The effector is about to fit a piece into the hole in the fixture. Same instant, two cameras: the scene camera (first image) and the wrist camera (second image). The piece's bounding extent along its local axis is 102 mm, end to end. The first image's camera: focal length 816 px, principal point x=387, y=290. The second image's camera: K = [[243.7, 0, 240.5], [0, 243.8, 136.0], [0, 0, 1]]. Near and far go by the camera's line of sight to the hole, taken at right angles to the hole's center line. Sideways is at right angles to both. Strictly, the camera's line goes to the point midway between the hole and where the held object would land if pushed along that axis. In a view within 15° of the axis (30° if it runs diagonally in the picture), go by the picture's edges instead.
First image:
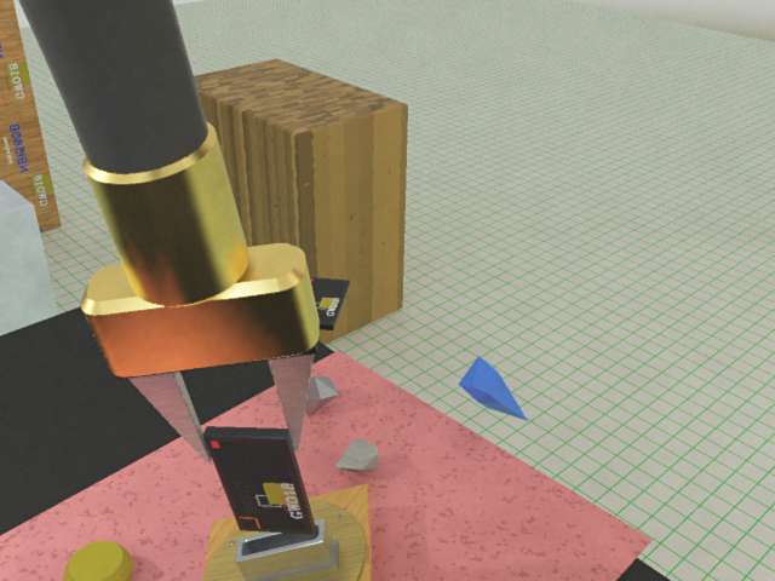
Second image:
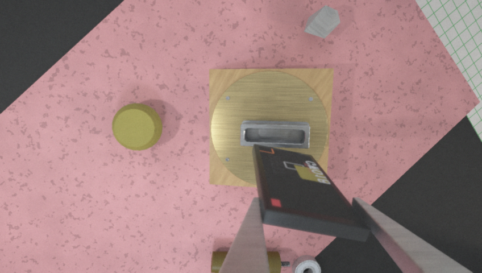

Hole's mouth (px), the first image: x=279, y=539
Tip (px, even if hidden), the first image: x=277, y=527
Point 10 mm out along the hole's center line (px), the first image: x=275, y=530
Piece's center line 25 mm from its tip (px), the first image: x=270, y=506
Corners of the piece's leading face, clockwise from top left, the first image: x=242, y=521, x=315, y=525, x=313, y=534, x=240, y=530
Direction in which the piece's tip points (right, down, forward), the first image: [0.11, 0.77, 0.63]
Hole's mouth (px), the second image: x=274, y=136
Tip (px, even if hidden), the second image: x=282, y=153
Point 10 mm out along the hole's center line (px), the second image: x=273, y=137
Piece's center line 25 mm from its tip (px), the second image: x=287, y=164
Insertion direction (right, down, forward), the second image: [0.15, -0.13, 0.98]
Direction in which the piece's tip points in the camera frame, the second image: [0.00, -0.28, 0.96]
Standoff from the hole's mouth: 24 mm
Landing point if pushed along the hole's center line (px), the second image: x=281, y=148
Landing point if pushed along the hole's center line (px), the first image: x=289, y=550

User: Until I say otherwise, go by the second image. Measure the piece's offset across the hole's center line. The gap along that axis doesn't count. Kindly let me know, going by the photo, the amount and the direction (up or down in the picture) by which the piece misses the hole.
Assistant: Down, 12 mm

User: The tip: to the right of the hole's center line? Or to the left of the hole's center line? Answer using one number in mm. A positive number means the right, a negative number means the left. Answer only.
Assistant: 8

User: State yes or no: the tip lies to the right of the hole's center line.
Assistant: Yes

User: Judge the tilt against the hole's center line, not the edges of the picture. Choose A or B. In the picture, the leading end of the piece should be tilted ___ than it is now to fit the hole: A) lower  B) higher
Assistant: A

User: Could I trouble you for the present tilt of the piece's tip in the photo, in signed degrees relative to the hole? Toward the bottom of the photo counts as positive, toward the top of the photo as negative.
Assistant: -9°

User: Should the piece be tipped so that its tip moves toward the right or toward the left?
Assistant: Its tip should move toward the right.

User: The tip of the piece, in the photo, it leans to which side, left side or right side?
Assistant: left

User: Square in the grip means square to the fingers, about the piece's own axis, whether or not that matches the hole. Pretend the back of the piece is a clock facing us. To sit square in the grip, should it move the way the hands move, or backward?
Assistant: It should move backward, 12°.

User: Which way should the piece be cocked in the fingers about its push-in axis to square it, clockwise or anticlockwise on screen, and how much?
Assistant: anticlockwise, 12°

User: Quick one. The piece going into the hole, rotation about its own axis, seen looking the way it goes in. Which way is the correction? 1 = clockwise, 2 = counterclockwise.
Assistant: 2

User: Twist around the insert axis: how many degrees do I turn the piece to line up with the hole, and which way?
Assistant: 12°, counterclockwise
